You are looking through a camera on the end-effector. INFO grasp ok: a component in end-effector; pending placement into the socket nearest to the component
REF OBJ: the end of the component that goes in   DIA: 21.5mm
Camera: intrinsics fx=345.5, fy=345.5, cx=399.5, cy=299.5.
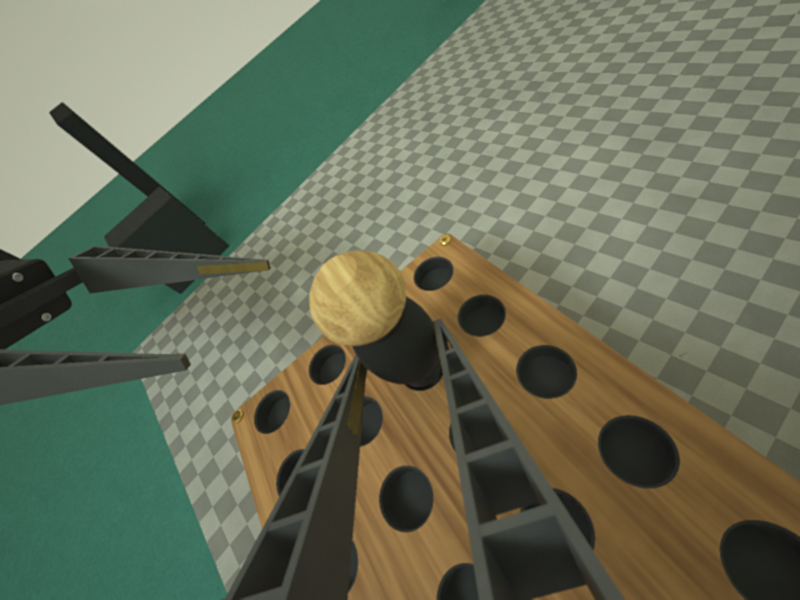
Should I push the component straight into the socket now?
Yes. It's lined up and straight, so slide it straight in.
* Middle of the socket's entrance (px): (421,367)
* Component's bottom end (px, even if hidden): (420,366)
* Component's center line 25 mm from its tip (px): (401,345)
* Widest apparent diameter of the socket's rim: 45 px
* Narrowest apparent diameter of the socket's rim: 40 px
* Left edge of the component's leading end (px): (401,369)
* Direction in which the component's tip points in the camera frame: [0.37, 0.51, 0.78]
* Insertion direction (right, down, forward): [0.37, 0.51, 0.77]
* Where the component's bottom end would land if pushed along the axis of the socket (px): (421,367)
